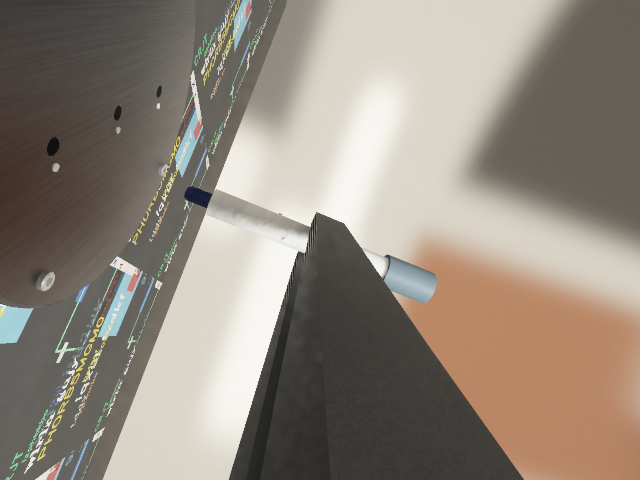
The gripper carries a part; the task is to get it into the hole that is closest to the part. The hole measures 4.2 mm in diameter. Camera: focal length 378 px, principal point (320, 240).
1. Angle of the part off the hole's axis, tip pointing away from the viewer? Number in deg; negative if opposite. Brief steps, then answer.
If it were straight, the part would be seen about 77° from end-on
It's seen about 79° from end-on
Its back end leans 79 - 77 = 2° away from the viewer, so its tip points toward the viewer
Answer: -2

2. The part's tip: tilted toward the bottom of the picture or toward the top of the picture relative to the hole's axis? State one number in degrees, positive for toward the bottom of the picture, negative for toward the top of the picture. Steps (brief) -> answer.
Tip at (186, 192)
50 mm back along its center line: (374, 267)
If it were straight, that would be at (380, 256)
The difference has a component of 11.7 px toward the bottom of the picture
At about 3.9 px/mm, that's 11.7 / 3.9 = 3.0 mm
Its back end leans asin(3.0 / 50) = 3° that way, so its tip points toward the top of the picture
Answer: -3

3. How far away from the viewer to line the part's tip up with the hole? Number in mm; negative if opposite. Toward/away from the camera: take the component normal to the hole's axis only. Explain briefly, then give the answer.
Tip at (186, 192), hole at (53, 146)
Gap along the axis ≈ 28.8 mm
Pushed straight in, it lands at (60, 150)
Its miss has a component of 7.4 px away from the viewer
Scale that way ≈ 2.67 px/mm
Offset = 7.4 / 2.67 = 2.8 mm
Answer: -2.8
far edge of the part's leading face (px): (187, 192)
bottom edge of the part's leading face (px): (184, 197)
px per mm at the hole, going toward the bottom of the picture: 4.6
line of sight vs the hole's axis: 61°
